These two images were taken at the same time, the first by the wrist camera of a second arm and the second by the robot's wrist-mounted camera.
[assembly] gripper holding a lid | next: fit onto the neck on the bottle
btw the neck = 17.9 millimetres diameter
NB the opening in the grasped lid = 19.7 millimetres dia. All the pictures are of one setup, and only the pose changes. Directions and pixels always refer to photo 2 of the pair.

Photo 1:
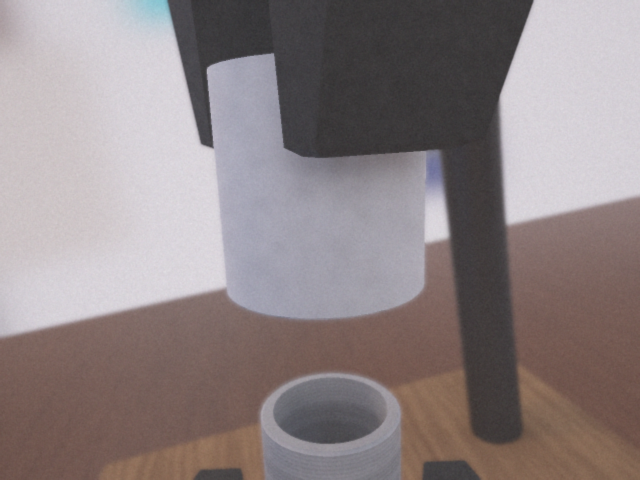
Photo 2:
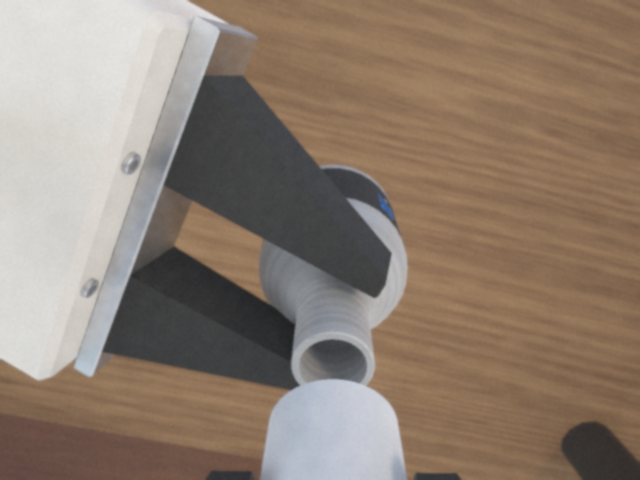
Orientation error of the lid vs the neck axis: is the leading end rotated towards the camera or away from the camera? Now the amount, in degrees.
0 degrees
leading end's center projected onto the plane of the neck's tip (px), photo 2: (332, 367)
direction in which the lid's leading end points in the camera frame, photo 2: [0.02, -0.42, 0.91]
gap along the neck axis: 16.8 mm

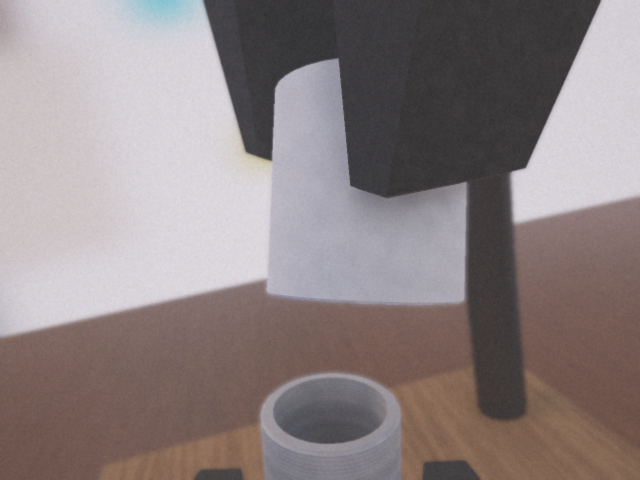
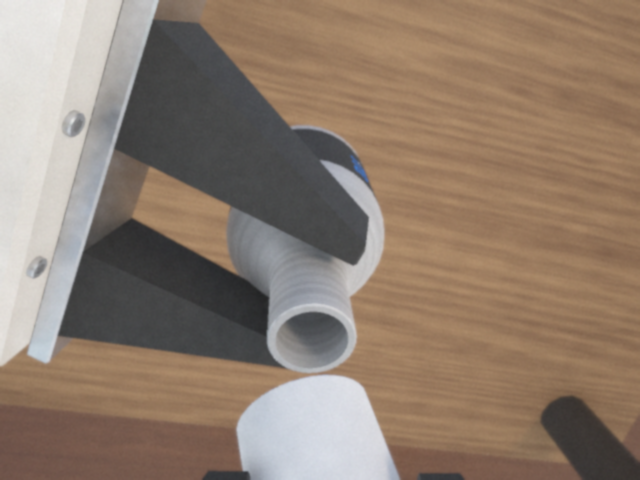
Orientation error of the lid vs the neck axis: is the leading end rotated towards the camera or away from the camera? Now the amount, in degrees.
12 degrees towards
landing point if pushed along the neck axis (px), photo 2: (301, 356)
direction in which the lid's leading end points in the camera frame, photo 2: [-0.27, -0.62, 0.73]
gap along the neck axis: 14.8 mm

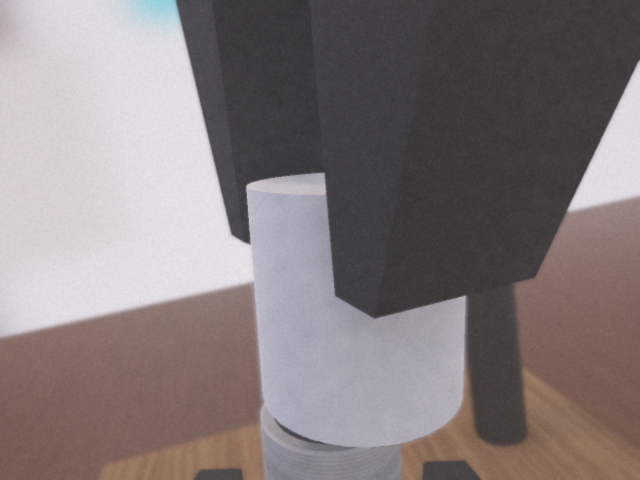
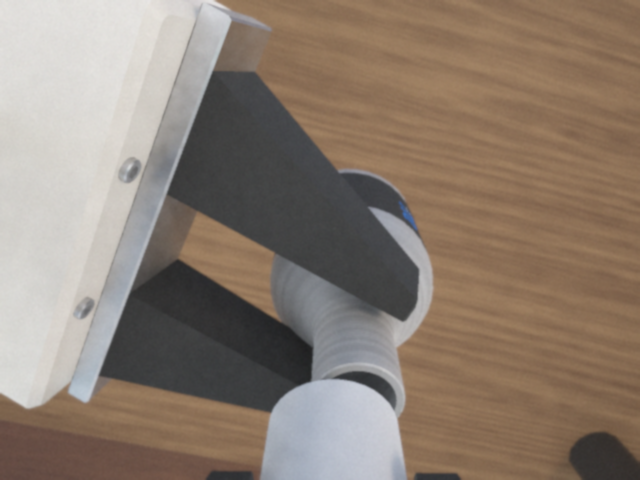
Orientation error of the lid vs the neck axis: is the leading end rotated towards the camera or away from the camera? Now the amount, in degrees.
0 degrees
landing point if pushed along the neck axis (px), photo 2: (333, 408)
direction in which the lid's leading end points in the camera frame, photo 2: [0.02, -0.42, 0.91]
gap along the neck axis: 4.8 mm

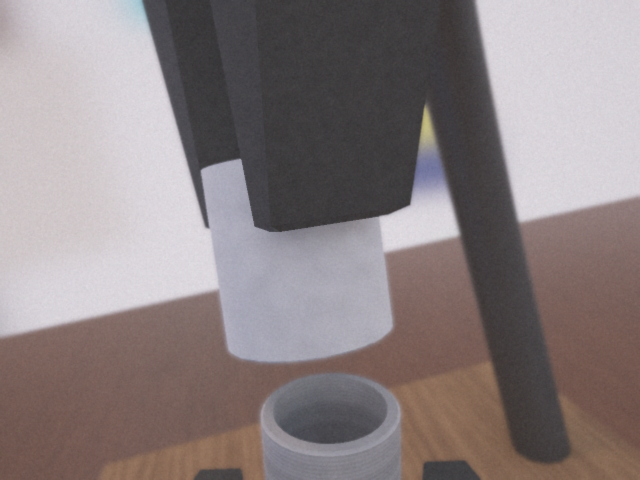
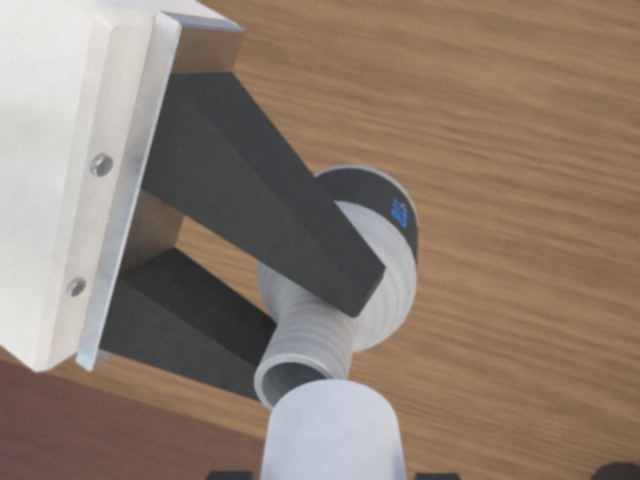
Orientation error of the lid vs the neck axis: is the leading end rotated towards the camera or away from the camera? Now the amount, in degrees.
3 degrees away
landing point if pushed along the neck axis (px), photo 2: (339, 402)
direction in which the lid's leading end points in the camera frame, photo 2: [0.02, -0.42, 0.91]
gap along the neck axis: 6.5 mm

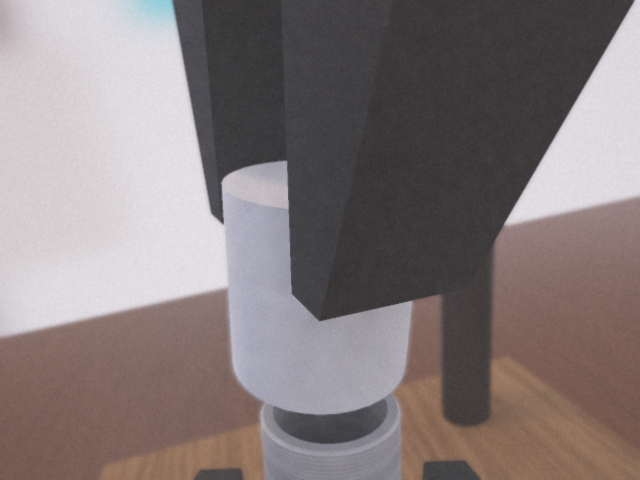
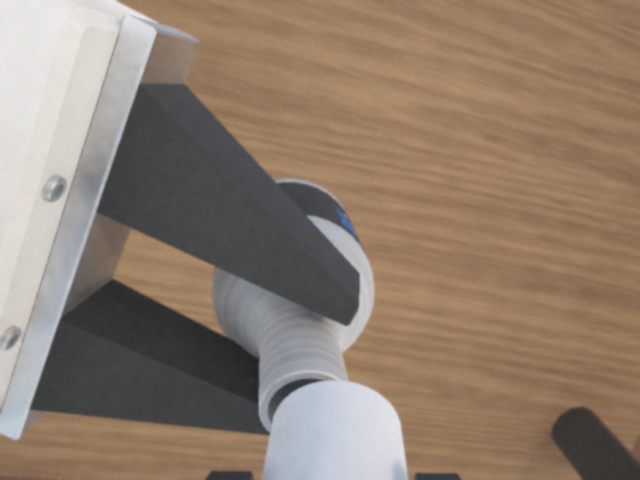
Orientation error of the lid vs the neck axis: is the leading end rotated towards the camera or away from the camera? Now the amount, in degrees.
2 degrees away
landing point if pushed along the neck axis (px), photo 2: (332, 411)
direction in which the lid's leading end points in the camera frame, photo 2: [0.05, -0.39, 0.92]
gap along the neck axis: 4.7 mm

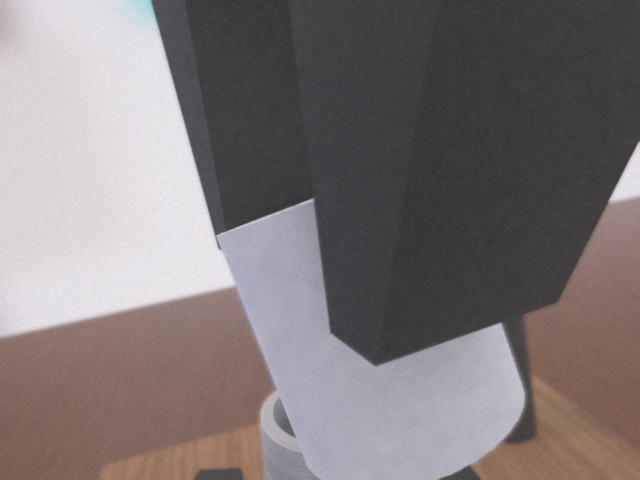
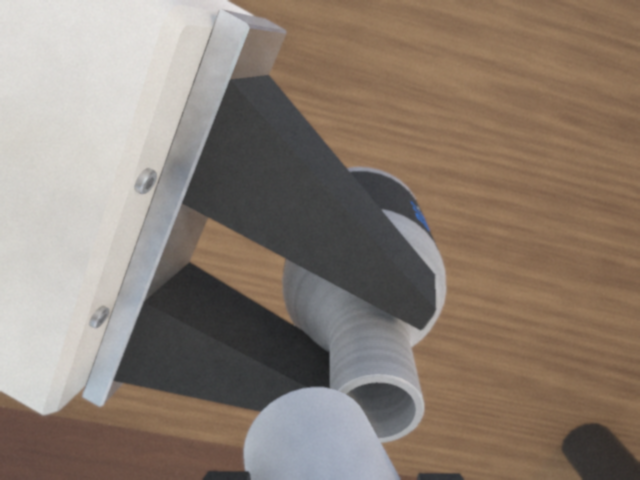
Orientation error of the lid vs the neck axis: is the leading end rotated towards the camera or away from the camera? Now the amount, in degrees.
13 degrees away
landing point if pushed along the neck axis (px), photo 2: (309, 420)
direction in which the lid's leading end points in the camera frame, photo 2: [-0.23, -0.23, 0.95]
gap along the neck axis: 5.4 mm
